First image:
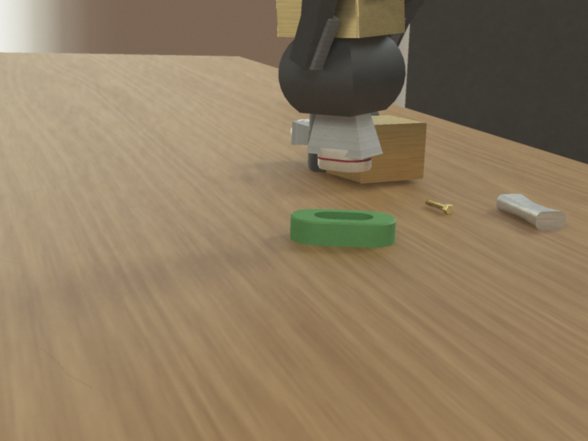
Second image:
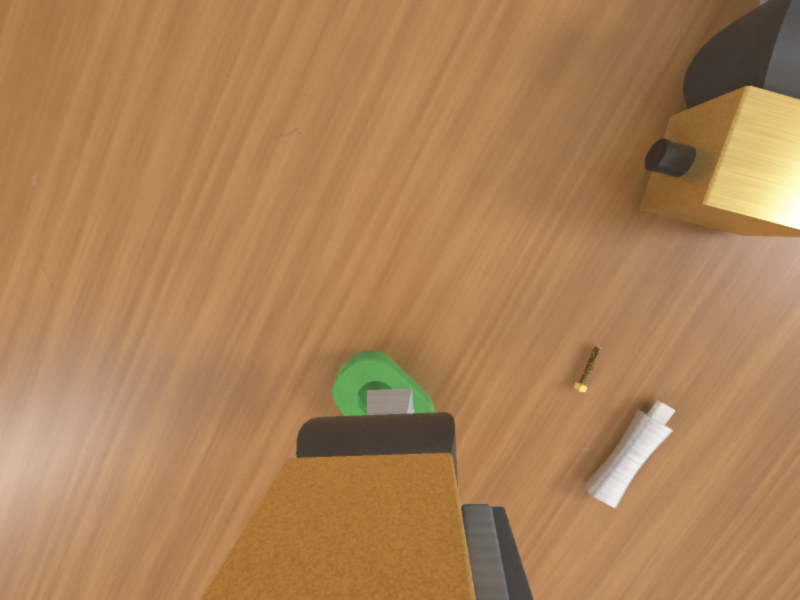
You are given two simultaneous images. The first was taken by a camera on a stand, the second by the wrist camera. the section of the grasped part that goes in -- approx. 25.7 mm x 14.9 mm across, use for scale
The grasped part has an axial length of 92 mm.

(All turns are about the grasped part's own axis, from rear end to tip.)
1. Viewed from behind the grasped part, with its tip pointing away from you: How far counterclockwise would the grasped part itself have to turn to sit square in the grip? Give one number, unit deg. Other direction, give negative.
-3.6
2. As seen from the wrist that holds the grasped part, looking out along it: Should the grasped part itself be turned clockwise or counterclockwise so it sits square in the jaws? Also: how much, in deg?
Clockwise, 3.6°
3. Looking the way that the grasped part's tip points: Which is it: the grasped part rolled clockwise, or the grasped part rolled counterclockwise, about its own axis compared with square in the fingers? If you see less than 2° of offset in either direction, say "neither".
Counterclockwise
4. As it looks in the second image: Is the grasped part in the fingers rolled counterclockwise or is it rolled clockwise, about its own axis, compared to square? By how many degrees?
Counterclockwise, 3.6°
